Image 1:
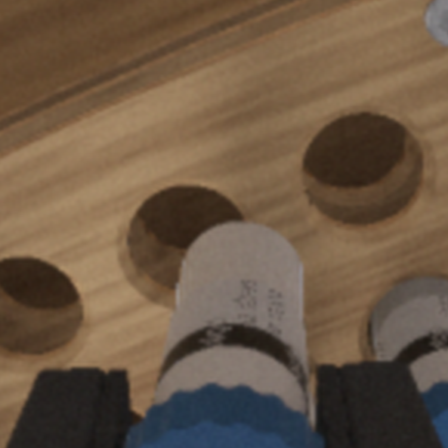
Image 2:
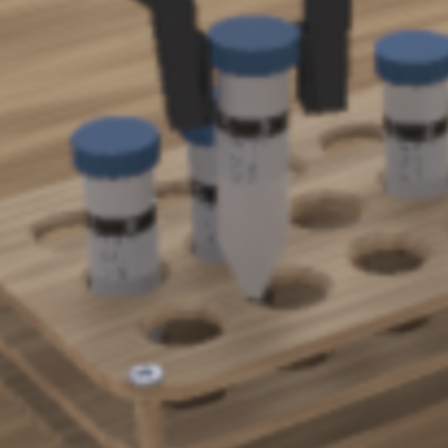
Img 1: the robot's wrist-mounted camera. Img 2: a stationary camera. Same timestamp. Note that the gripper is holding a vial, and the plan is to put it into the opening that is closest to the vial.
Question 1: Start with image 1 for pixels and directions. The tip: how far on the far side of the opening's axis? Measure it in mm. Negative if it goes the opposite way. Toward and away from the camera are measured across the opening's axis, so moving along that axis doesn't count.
-1.7

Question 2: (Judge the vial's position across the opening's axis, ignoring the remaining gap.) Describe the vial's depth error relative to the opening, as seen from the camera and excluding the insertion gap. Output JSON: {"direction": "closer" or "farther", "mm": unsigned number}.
{"direction": "closer", "mm": 1.7}

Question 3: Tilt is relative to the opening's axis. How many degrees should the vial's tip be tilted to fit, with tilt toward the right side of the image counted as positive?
-3°

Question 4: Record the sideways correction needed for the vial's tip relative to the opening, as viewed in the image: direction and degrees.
Left, 3°

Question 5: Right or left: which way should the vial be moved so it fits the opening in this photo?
left

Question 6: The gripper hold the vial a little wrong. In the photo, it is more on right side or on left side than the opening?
Right side
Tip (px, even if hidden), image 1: (245, 236)
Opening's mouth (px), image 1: (188, 246)
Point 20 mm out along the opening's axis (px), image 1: (181, 316)
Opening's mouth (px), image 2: (288, 287)
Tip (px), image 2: (253, 293)
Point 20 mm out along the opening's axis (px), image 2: (284, 200)
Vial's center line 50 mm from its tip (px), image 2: (253, 69)
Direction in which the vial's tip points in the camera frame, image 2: [-0.02, 0.92, 0.39]
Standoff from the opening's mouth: 0.2 mm
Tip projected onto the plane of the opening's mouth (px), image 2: (253, 294)
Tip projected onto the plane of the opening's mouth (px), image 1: (245, 236)

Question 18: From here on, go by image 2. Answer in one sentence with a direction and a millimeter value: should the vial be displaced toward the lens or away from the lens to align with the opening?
It should be displaced 2.3 mm away from the lens.

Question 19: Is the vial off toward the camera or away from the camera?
toward the camera
